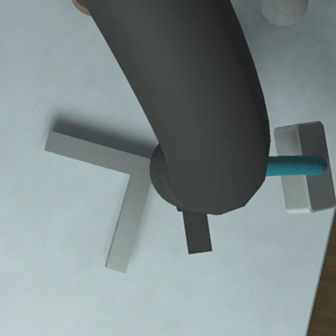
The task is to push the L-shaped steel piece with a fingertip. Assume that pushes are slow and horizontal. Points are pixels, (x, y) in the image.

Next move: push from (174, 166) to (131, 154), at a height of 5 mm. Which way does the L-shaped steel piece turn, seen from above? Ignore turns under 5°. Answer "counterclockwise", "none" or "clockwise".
counterclockwise
